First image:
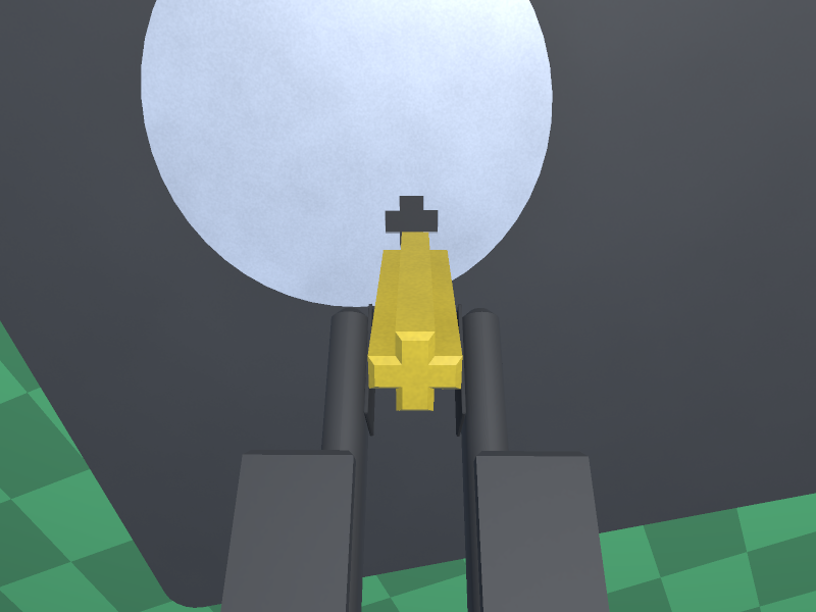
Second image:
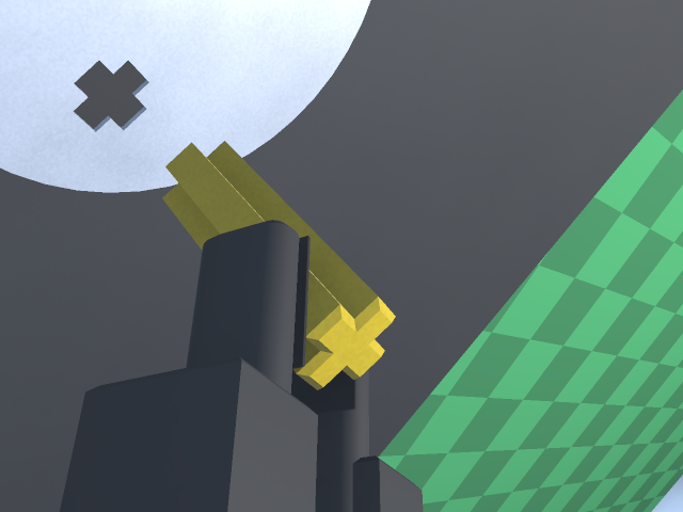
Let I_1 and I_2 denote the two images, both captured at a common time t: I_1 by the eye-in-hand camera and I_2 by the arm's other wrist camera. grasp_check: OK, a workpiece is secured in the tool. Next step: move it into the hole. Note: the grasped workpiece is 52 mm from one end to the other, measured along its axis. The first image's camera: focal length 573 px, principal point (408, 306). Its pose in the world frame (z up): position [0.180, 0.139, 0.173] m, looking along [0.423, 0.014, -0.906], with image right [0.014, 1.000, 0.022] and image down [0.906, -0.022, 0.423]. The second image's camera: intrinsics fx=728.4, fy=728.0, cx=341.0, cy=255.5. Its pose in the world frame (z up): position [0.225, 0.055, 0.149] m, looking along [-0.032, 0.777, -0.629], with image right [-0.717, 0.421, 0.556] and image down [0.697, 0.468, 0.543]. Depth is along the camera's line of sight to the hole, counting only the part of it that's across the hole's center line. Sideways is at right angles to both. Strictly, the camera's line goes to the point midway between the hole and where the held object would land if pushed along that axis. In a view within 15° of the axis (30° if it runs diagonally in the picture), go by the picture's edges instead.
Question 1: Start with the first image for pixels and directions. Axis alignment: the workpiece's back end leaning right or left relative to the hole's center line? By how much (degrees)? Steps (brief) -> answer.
Leading end at (415, 260)
50 mm back along its center line: (415, 371)
If it were straight, that would be at (425, 367)
The difference has a component of 10.7 px left
At about 6.05 px/mm, that's 10.7 / 6.05 = 1.8 mm
Its back end leans asin(1.8 / 50) = 2° that way, so its leading end points right
=> 2° left
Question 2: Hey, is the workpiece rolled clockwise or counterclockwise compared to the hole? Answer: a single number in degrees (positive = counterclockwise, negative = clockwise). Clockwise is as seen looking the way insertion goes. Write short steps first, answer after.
Across its leading end, its midline runs from (388, 260) to (442, 260)
Matched to the hole, that would run from (388, 260) to (442, 260)
So it's rolled about 0°
=> 0
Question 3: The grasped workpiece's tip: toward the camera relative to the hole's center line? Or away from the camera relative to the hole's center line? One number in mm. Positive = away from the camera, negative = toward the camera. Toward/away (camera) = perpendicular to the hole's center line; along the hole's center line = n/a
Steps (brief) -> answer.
The first image: leading end at (415, 260), hole at (411, 221)
The second image: leading end at (201, 176), hole at (111, 96)
Let g be the gap along the axis, d the offset away from the first image's camera, and s the offset to the right in the first image
s ≈ 0.0 mm
In the first image it looks 9.4 mm out along the axis: 0.29 g + 0.96 d = 9.4
In the second image it looks 20.6 mm out along the axis: 0.51 g + 0.13 d + 0.85 s = 20.6
Solving: g = 41.1 mm, d = -2.6 mm
=> -2.6
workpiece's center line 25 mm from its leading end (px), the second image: (263, 248)
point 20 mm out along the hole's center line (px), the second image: (146, 136)
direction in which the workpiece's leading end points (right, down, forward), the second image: [-0.53, -0.54, 0.66]
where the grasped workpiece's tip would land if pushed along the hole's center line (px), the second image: (119, 87)
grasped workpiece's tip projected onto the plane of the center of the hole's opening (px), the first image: (410, 213)
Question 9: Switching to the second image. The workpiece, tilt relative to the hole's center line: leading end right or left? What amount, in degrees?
1° right
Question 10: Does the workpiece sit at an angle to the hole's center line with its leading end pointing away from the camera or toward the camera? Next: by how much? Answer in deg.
2° away
